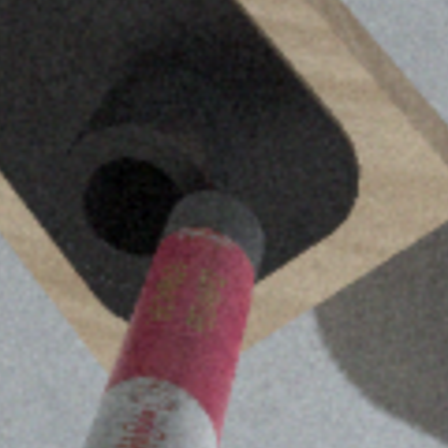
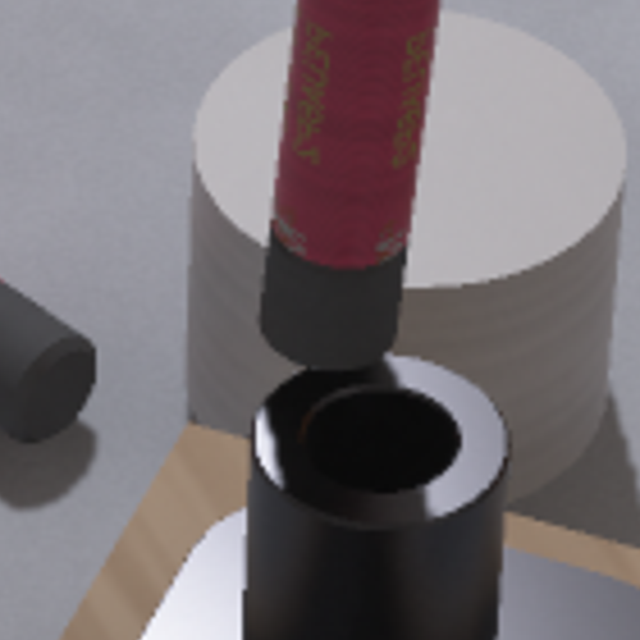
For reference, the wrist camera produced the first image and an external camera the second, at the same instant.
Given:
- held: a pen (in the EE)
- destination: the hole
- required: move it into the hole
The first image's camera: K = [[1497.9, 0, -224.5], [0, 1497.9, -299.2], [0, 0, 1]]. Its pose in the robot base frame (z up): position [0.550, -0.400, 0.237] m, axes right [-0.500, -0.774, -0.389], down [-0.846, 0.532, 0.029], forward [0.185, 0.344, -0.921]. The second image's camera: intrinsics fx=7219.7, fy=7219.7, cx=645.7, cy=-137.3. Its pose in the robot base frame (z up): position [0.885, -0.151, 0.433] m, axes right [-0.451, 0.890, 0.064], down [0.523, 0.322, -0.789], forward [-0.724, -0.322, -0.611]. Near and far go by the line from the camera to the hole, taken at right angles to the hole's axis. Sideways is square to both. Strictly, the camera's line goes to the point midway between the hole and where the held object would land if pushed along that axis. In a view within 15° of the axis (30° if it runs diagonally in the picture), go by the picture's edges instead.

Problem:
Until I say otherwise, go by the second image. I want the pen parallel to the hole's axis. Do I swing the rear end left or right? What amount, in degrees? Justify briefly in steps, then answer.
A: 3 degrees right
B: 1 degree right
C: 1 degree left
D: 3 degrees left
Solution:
Leading end at [326, 335]
20 mm back along its center line: [351, 138]
If it were straight, that would be at [336, 141]
The difference has a component of 15.1 px right
At about 12.93 px/mm, that's 15.1 / 12.93 = 1.2 mm
Its rear end leans asin(1.2 / 20) = 3° that way, so its leading end points left
Final answer: D
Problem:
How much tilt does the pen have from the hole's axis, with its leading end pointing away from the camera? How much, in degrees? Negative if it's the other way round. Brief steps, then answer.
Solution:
If it were straight, the pen would be seen about 48° from end-on
It's seen about 50° from end-on
Its rear end leans 50 - 48 = 2° farther from the camera, so its leading end points closer to the camera
Final answer: -2
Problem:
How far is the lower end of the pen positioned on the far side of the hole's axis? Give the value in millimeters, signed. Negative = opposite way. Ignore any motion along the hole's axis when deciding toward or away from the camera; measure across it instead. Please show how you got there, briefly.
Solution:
The second image: leading end at [326, 335], hole at [380, 438]
The first image: leading end at [216, 232], hole at [133, 208]
Let g be the gap along the axis, d the offset away from the second image's camera, and s the offset to the right in the second image
s ≈ -4.7 mm
In the second image it looks 7.9 mm out along the axis: 0.74 g + 0.67 d = 7.9
In the first image it looks 9.5 mm across the axis (right is positive): 0.99 d - 0.11 s = 9.5
Solving: g = 2.5 mm, d = 9.1 mm
Final answer: 9.1
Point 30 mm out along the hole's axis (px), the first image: [85, 306]
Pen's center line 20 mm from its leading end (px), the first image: [192, 310]
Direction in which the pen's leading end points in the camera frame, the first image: [0.39, -0.09, 0.91]
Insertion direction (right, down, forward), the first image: [0.39, -0.03, 0.92]
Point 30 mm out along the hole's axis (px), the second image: [397, 144]
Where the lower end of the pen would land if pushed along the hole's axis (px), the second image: [325, 358]
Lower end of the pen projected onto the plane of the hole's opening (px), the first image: [218, 225]
